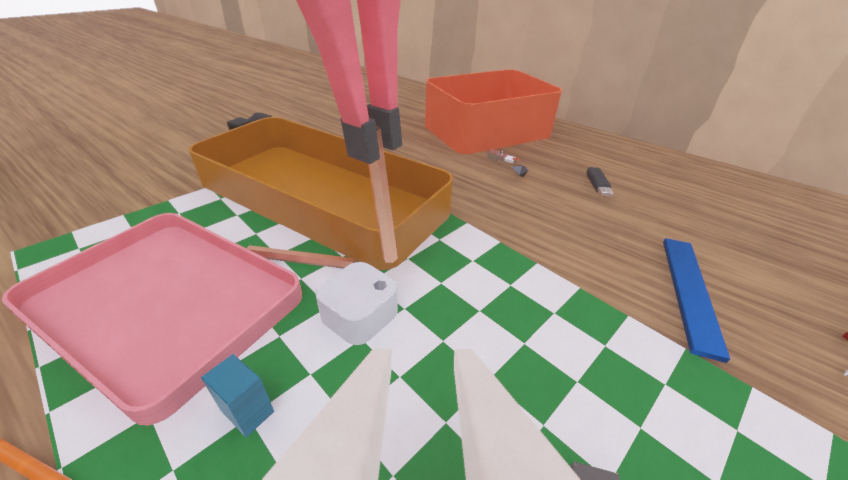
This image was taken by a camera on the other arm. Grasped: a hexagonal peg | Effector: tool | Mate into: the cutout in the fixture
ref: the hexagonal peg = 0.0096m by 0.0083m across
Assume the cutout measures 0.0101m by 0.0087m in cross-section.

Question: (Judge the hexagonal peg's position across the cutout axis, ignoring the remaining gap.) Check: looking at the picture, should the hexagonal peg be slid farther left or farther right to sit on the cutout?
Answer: Farther left
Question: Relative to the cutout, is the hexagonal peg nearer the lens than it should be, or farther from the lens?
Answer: Farther
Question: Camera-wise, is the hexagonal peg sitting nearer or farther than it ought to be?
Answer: farther
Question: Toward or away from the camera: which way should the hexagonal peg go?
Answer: Toward the camera
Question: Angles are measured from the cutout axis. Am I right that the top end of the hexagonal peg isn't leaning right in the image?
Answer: Yes
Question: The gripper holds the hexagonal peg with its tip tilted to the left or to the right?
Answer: The tip is tilted to the right.
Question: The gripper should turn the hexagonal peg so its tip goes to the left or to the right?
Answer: So the tip goes to the left.
